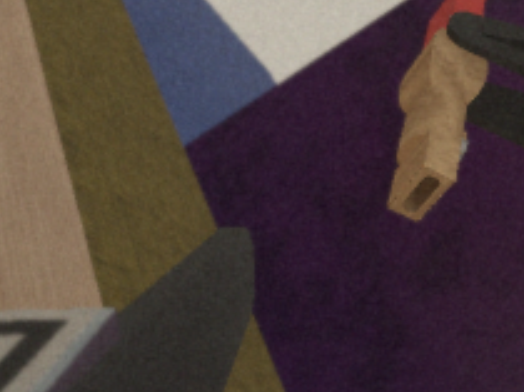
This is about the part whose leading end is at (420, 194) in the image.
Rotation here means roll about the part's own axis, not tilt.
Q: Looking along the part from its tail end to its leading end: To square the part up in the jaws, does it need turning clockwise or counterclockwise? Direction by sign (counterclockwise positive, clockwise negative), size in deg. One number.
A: -9.5
